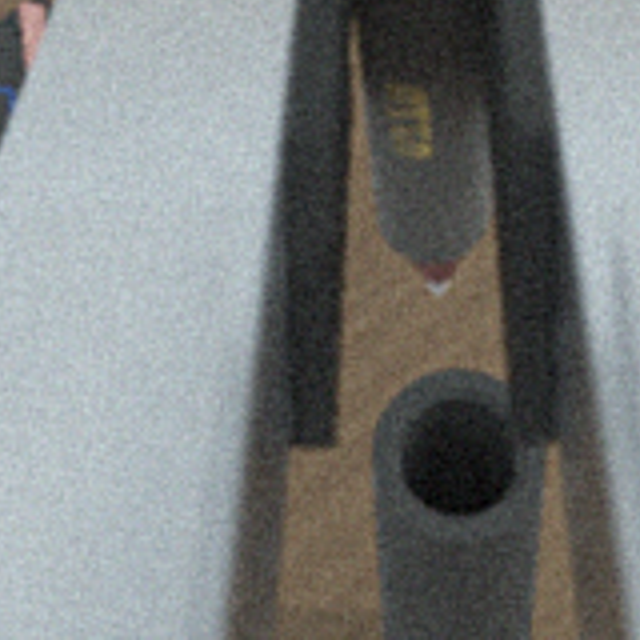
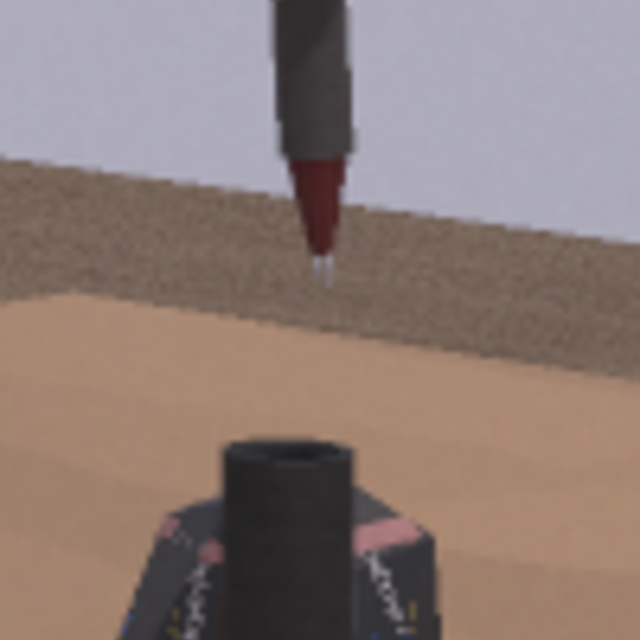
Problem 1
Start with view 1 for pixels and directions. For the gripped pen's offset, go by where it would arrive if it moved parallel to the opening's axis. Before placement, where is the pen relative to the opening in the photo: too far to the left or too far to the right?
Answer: It's too far to the left.
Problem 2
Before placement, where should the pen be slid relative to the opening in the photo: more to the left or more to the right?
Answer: It should be slid more to the right.
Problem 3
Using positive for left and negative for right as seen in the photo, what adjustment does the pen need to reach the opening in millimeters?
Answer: -1.6 mm
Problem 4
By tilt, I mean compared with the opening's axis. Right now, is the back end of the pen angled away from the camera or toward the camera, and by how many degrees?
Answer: Toward the camera, 3.3 degrees
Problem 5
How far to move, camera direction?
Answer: 5.8 mm toward the camera.
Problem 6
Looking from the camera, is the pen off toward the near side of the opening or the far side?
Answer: Far side
